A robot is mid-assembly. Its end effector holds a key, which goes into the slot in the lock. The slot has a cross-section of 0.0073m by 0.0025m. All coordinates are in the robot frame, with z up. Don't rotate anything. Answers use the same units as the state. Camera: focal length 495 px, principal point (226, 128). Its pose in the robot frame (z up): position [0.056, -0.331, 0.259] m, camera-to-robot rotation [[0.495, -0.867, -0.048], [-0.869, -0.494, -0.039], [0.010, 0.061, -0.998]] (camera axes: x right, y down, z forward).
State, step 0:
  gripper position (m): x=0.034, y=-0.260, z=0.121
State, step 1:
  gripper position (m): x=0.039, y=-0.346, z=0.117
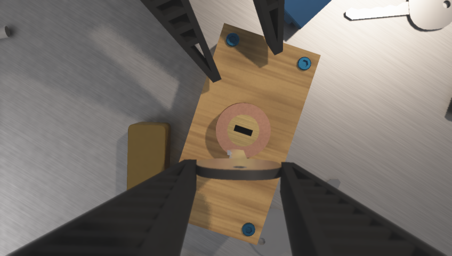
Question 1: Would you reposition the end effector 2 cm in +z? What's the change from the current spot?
x=0.000, y=0.000, z=0.020
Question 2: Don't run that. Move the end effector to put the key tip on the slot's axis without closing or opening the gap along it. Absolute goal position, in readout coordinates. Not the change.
x=0.047, y=-0.345, z=0.117
